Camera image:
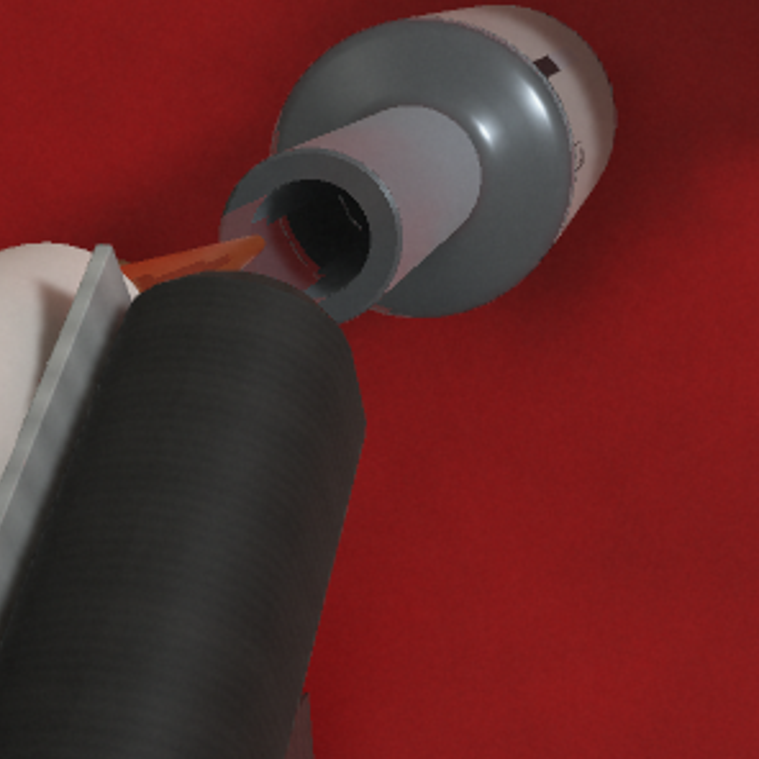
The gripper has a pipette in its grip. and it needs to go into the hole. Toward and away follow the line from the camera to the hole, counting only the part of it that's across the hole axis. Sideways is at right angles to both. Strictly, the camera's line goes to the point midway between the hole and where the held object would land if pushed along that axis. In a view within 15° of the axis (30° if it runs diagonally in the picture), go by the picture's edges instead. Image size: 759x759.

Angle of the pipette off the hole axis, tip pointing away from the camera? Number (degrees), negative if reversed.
1
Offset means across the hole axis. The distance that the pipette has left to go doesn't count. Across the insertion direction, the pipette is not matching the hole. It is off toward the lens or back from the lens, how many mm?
Back from the lens, 2.2 mm.
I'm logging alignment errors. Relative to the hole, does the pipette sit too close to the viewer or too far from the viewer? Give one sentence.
It sits too far from the viewer.
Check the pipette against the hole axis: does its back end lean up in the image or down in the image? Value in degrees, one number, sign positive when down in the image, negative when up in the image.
-1
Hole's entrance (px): [309, 238]
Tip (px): [255, 244]
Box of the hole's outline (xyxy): [249, 179, 370, 298]
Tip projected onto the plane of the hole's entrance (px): [275, 232]
